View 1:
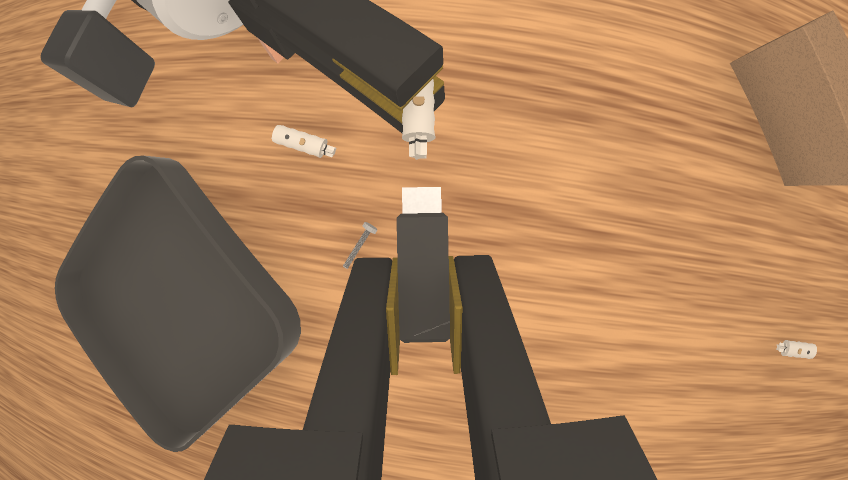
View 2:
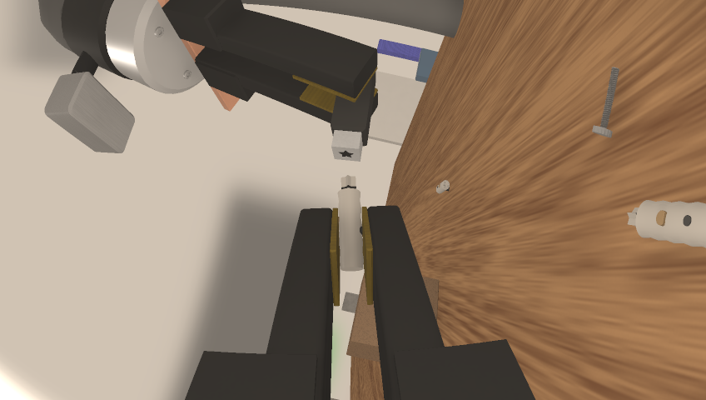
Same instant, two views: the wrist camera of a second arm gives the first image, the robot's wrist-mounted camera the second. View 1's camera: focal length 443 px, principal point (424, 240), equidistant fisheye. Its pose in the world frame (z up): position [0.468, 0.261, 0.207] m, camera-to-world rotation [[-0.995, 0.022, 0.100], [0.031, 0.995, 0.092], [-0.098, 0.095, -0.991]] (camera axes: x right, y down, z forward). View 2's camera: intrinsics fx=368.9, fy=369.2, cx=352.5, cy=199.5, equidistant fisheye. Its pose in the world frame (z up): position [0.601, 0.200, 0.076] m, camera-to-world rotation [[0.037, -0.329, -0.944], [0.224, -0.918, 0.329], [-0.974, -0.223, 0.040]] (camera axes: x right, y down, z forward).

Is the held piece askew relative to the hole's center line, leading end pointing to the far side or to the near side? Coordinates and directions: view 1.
Near side
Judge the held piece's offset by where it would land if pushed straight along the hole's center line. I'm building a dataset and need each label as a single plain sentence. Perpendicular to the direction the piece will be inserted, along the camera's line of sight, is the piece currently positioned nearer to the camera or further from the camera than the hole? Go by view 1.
It is positioned further from the camera.
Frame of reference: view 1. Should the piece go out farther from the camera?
No
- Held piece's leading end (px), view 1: (418, 156)
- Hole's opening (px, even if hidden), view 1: (421, 189)
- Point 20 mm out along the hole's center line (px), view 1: (419, 117)
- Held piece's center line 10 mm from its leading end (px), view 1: (418, 124)
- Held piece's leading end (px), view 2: (348, 177)
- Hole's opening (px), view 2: (346, 154)
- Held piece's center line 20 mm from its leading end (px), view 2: (350, 233)
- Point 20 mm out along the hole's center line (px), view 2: (337, 206)
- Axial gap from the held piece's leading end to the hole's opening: 9.4 mm
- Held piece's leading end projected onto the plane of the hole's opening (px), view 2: (352, 154)
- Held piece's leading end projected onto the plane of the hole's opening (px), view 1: (419, 190)
